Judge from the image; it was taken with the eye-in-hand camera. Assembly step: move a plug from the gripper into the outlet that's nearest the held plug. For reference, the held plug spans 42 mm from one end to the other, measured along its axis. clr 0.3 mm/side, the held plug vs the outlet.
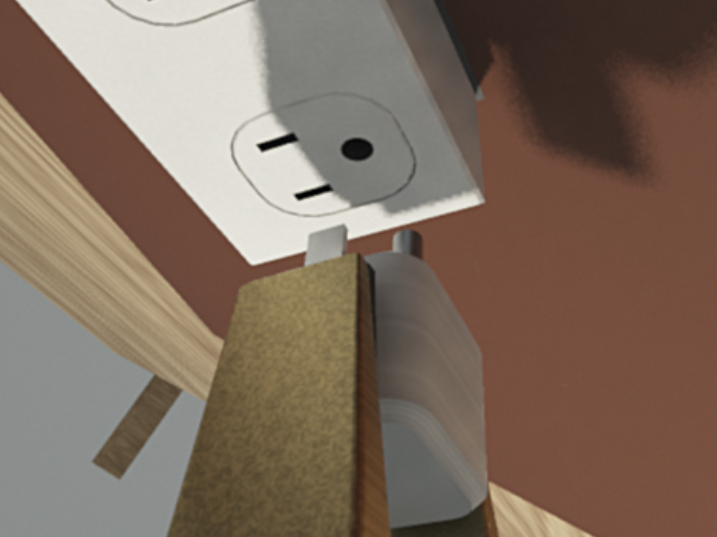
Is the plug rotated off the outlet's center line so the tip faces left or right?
right

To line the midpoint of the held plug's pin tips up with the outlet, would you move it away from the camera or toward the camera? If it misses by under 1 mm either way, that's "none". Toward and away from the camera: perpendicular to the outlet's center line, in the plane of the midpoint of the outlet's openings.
toward

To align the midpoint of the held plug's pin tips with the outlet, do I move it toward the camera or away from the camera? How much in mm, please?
toward, 8 mm

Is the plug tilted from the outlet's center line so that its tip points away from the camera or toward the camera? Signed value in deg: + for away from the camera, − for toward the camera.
3

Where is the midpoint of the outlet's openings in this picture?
(324, 159)

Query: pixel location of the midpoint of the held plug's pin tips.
(374, 246)

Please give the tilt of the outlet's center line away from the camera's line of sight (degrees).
46 deg

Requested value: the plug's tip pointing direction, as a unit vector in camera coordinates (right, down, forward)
[0.04, -0.78, 0.63]

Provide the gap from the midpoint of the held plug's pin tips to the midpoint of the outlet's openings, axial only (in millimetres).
12 mm

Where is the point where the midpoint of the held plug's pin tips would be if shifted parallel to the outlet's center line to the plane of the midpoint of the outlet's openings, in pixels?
(375, 193)

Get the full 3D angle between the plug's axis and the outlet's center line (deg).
4 deg
